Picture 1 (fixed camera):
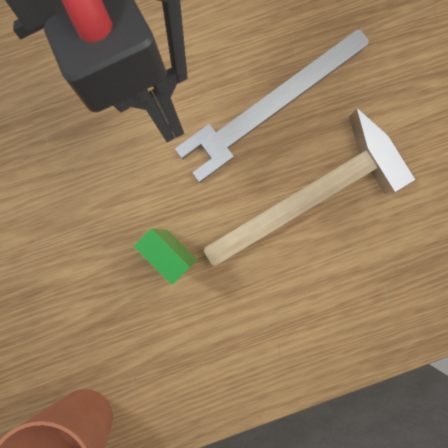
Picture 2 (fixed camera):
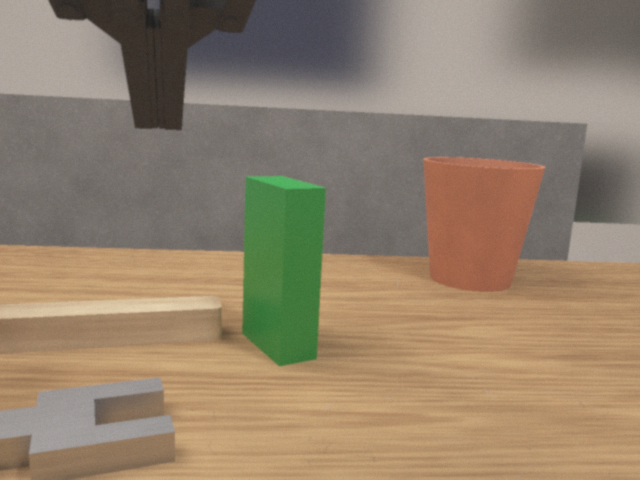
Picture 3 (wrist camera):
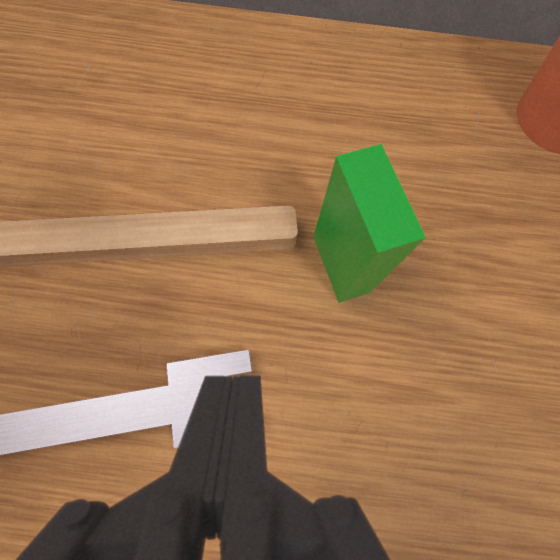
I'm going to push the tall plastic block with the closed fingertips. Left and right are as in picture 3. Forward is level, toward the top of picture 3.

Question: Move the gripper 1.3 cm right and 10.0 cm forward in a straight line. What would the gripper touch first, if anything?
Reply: Nothing
